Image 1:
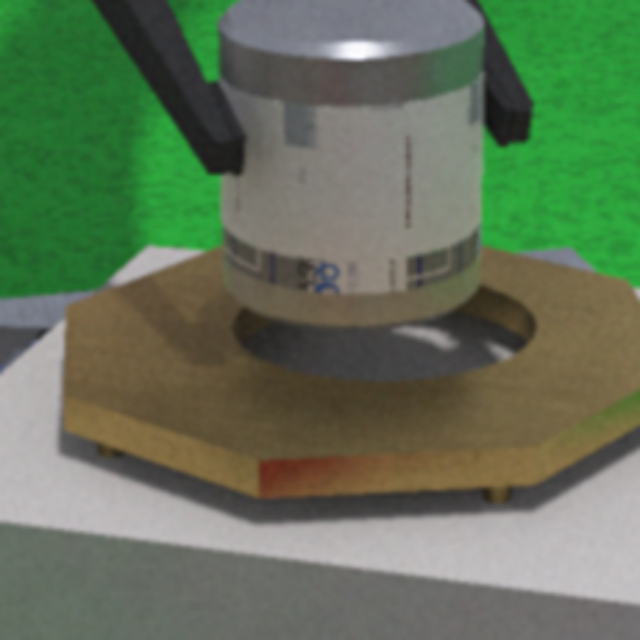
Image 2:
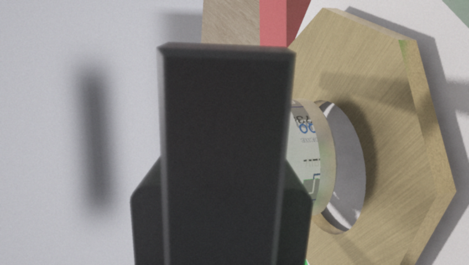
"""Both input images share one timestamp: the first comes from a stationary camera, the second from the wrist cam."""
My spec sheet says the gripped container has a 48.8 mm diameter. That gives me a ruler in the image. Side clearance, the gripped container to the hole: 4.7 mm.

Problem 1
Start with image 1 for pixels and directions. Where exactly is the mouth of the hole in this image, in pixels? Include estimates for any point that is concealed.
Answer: (383, 323)

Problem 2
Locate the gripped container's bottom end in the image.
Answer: (351, 286)

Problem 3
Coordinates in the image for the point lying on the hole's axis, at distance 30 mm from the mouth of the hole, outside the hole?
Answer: (382, 173)

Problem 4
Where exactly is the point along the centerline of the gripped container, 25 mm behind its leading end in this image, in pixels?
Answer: (351, 161)

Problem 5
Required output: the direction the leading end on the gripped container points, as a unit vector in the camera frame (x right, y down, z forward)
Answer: [0.02, 0.95, 0.31]

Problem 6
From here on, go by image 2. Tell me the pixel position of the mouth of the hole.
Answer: (321, 166)

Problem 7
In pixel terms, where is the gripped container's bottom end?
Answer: (308, 156)

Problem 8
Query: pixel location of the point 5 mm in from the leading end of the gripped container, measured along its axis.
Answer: (297, 157)

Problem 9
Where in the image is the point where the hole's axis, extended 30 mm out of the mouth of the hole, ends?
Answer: (258, 173)

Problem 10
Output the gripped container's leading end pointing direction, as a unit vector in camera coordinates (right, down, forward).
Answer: [0.96, -0.05, 0.27]

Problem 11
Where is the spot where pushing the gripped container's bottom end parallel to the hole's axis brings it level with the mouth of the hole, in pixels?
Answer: (324, 154)

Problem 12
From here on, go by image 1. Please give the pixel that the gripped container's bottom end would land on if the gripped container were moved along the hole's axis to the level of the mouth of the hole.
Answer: (352, 325)

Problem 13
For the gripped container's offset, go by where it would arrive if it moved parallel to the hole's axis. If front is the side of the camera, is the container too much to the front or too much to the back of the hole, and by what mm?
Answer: Too much to the front, 1.0 mm.

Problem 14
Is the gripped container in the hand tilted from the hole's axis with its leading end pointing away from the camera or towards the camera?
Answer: Away

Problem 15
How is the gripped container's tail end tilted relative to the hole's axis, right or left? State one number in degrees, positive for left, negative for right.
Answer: -0.5

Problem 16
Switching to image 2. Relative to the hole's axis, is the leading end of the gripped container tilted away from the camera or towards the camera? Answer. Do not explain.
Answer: Towards

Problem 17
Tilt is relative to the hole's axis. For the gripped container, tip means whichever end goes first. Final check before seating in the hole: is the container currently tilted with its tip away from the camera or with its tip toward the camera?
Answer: It is tilted with its tip 1.7° toward the camera.
